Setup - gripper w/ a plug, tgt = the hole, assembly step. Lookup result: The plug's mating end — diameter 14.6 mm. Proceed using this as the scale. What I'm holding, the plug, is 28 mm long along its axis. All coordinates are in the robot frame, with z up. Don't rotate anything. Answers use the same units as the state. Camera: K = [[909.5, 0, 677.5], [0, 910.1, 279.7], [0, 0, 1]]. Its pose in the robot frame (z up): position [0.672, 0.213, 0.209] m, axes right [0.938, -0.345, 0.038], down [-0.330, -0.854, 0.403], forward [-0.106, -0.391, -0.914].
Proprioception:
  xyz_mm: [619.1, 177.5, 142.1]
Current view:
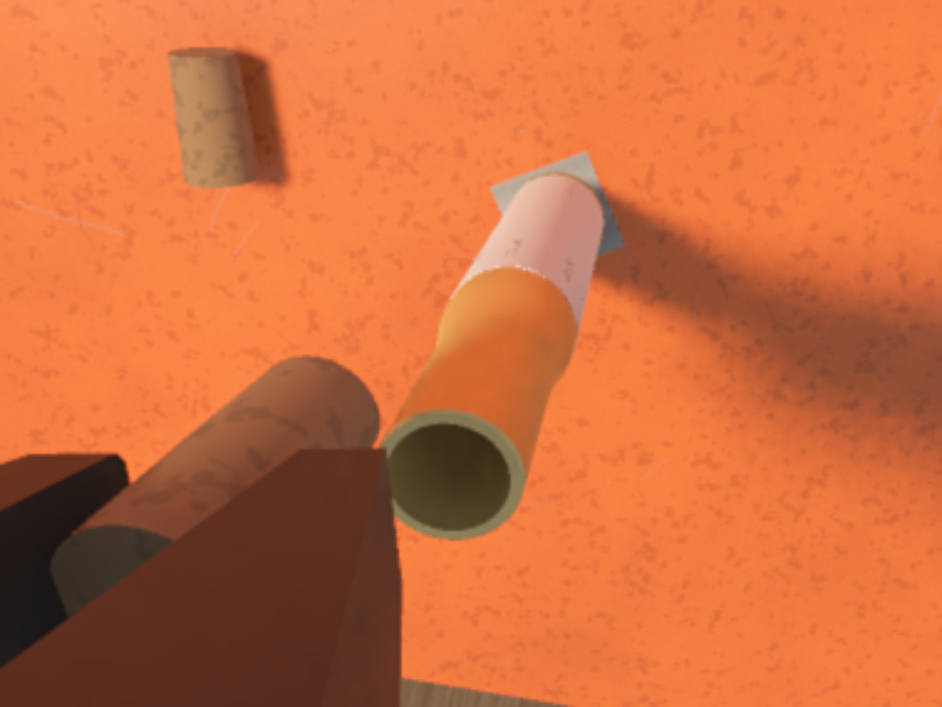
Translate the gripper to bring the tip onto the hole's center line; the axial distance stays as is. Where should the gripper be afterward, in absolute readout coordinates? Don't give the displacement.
[623.3, 160.5, 143.4]
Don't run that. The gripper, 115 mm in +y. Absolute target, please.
[619.1, 292.5, 142.1]
